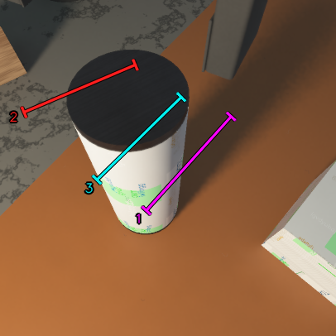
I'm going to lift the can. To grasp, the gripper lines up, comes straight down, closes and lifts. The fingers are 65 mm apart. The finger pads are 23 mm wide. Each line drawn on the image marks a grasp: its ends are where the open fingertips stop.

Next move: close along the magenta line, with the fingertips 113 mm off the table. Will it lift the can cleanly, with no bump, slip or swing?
No.
